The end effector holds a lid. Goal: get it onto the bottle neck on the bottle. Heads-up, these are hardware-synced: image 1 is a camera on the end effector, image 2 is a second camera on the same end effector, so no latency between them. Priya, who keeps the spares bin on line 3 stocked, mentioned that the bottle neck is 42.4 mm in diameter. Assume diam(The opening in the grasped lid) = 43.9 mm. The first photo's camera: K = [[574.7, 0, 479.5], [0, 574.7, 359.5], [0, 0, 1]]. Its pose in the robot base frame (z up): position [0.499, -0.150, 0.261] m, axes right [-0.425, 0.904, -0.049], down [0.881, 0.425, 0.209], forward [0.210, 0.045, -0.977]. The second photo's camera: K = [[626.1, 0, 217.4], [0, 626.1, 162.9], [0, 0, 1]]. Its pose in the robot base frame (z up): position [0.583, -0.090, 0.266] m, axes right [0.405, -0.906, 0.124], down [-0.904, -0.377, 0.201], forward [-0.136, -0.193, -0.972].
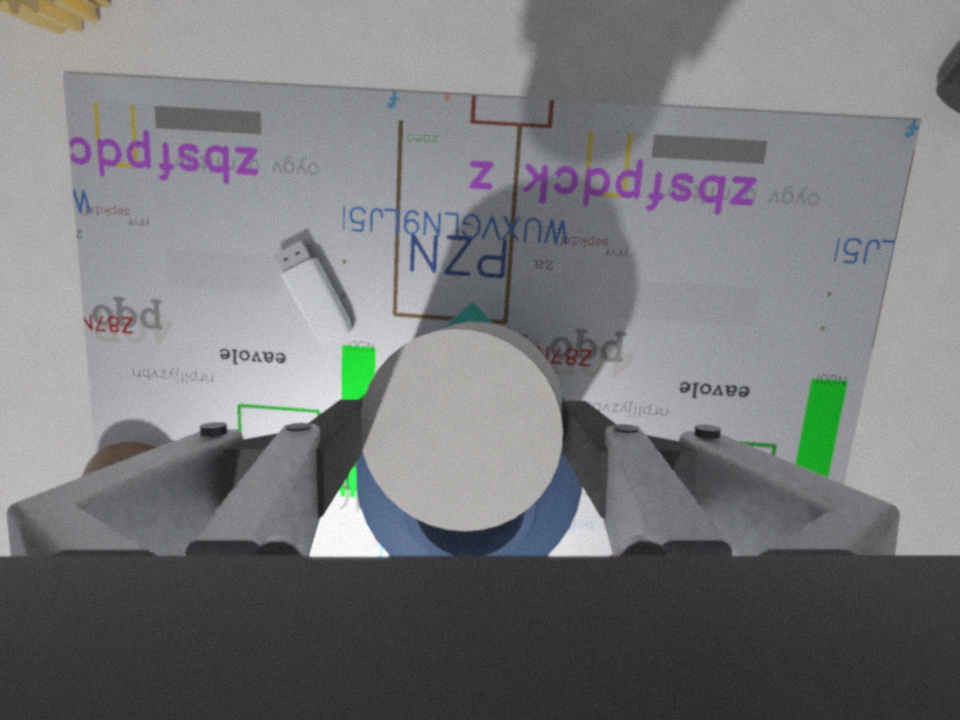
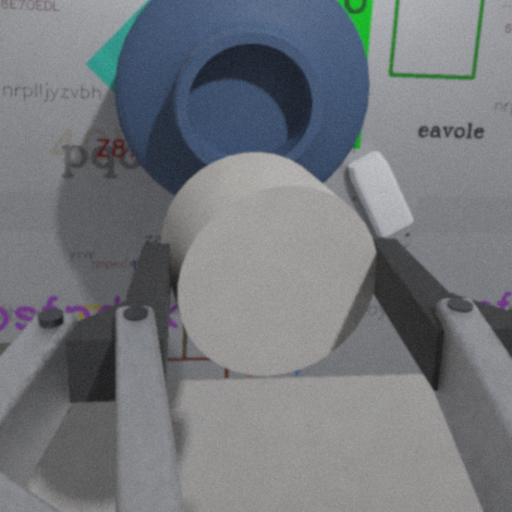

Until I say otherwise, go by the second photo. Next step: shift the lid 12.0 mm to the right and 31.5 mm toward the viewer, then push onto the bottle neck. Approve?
No. Swing the lid's rear end 8.9 degrees to the left and 3.8 degrees toward the viewer, pivoting on its leading end. Then make that move, and push it straight on.
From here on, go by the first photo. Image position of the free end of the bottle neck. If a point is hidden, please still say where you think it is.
(470, 504)
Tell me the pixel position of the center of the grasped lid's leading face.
(476, 407)
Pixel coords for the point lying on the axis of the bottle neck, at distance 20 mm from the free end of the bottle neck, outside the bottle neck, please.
(471, 532)
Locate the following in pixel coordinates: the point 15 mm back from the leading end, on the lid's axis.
(467, 419)
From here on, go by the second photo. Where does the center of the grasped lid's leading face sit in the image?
(248, 237)
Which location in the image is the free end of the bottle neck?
(250, 107)
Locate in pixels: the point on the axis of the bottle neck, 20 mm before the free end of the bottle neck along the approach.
(258, 122)
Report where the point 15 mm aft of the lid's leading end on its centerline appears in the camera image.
(264, 260)
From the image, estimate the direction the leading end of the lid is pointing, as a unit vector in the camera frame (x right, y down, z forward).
[-0.22, -0.28, 0.94]
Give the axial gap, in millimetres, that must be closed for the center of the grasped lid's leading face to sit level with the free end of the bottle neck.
12.1 mm
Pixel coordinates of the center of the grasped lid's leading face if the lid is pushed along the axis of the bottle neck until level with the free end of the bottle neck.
(244, 221)
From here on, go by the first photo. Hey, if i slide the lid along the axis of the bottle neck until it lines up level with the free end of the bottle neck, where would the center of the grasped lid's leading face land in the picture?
(475, 398)
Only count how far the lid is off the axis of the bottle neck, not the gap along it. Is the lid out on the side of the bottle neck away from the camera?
No
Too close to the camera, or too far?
Too close.
